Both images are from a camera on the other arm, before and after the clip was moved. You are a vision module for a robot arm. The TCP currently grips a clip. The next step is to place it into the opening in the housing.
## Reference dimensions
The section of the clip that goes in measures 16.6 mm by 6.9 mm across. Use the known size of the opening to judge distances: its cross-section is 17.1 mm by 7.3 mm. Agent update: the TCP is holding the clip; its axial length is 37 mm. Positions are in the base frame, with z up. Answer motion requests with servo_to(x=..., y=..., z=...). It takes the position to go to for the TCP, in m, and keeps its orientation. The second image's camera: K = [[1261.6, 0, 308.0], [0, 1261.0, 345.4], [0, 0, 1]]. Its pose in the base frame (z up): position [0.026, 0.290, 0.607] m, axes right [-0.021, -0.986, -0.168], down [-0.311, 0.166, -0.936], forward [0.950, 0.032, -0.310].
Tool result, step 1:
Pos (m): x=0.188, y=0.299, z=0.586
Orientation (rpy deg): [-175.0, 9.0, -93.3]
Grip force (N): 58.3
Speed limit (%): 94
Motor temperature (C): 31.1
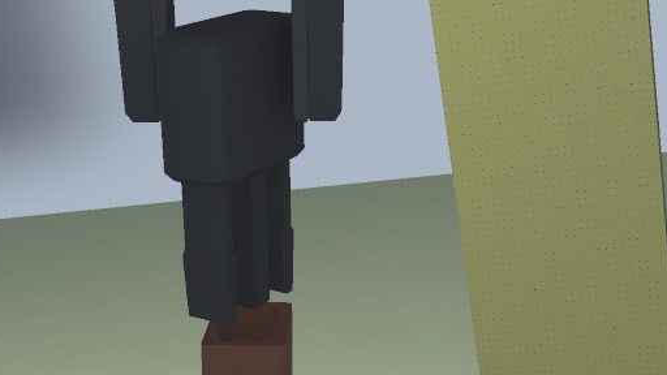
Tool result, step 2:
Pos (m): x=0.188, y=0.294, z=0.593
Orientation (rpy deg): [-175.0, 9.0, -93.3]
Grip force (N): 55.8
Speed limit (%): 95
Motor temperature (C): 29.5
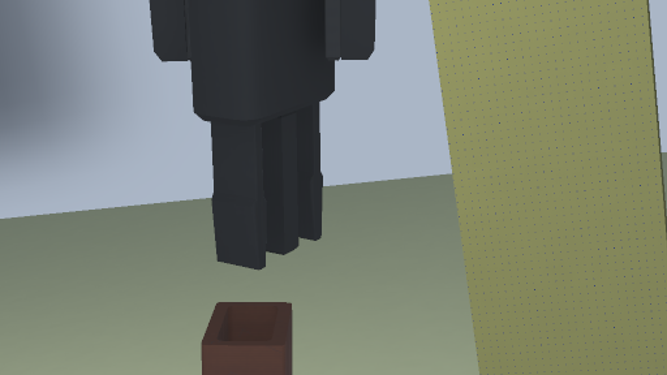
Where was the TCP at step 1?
x=0.188, y=0.299, z=0.586

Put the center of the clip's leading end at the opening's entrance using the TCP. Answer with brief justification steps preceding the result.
Now at x=0.188, y=0.294, z=0.593
Move by x=0.003, y=0.005, z=-0.010
x: 0.188 + 0.003 = 0.191
y: 0.294 + 0.005 = 0.299
z: 0.593 - 0.010 = 0.583
Final answer: servo_to(x=0.191, y=0.299, z=0.583)
